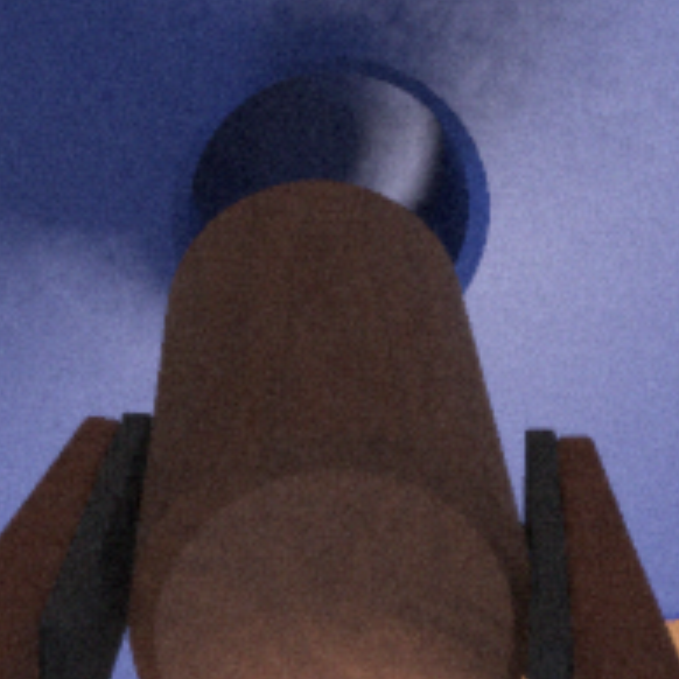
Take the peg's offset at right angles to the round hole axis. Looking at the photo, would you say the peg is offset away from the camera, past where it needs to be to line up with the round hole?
Yes

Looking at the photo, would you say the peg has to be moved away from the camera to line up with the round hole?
No

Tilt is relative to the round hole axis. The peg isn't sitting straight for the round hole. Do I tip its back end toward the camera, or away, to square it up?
Toward

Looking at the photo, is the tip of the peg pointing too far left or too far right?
It's pointing too far right.

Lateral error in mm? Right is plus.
-4 mm
